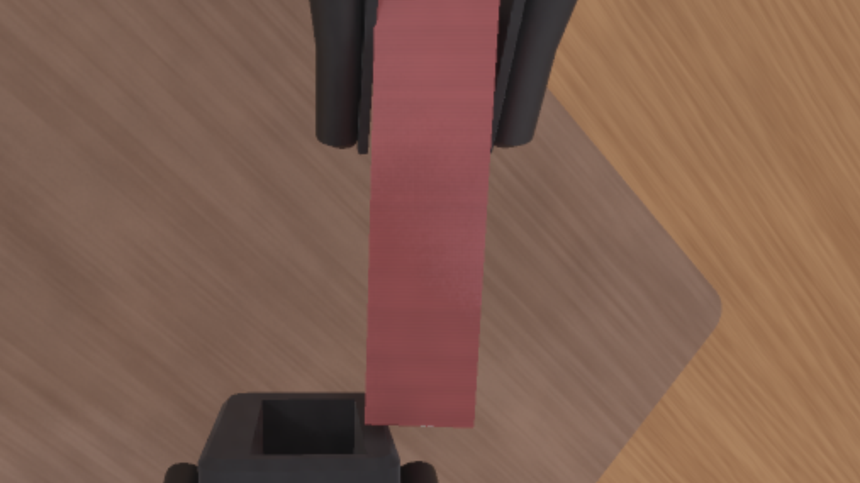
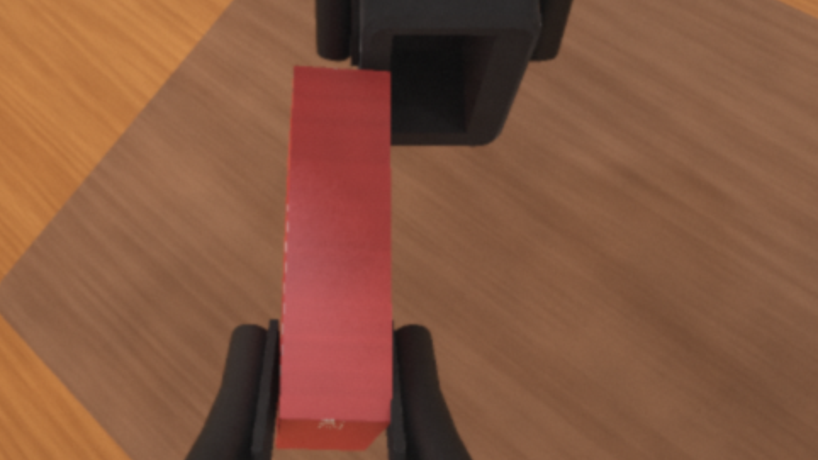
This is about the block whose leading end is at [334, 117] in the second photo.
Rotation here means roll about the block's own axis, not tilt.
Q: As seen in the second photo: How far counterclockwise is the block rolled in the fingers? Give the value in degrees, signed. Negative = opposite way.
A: -5
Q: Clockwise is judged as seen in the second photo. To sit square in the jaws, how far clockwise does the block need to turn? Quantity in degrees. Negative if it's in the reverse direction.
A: -5
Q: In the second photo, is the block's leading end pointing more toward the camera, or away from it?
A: away
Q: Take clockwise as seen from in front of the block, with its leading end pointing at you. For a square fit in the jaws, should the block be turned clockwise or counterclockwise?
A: clockwise
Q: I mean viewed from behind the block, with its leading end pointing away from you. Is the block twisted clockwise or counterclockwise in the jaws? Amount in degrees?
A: clockwise, 5°
